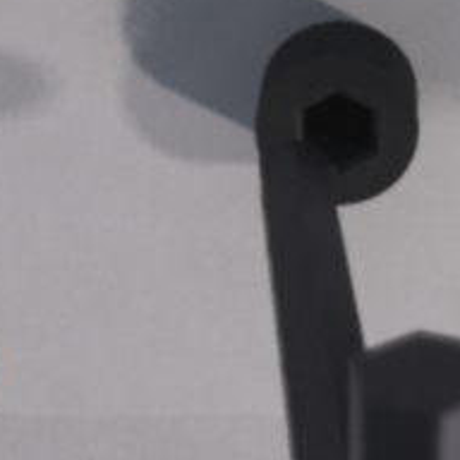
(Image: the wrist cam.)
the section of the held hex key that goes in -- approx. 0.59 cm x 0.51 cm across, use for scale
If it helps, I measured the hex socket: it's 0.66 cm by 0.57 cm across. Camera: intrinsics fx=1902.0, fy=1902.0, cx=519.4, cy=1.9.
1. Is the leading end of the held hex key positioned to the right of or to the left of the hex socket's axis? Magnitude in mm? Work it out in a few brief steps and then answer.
Tip at (292, 171), hex socket at (337, 131)
Gap along the axis ≈ 8.2 mm
Pushed straight in, it lands at (297, 128)
Its miss has a component of 39.4 px to the left
Scale that way ≈ 12.5 px/mm
Offset = 39.4 / 12.5 = 3.2 mm
So: 3.2 mm left

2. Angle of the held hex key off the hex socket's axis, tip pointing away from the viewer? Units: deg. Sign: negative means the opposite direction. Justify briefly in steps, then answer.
Tip at (292, 171)
30 mm back along its center line: (324, 370)
If it were straight, that would be at (268, 375)
The difference has a component of 7.3 px toward the viewer
At about 14.27 px/mm, that's 7.3 / 14.27 = 0.5 mm
Its back end leans asin(0.5 / 30) = 1° that way, so its tip points away from the viewer
So: 1

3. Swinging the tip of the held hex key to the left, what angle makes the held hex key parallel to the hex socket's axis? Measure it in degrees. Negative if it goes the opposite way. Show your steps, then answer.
Tip at (292, 171)
30 mm back along its center line: (324, 370)
If it were straight, that would be at (268, 375)
The difference has a component of 55.1 px to the right
At about 16.33 px/mm, that's 55.1 / 16.33 = 3.4 mm
Its back end leans asin(3.4 / 30) = 7° that way, so its tip points to the left
So: -7
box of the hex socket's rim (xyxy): [301, 96, 372, 167]
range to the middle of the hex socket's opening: 15.4 cm
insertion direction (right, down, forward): [-0.06, -0.33, 0.94]
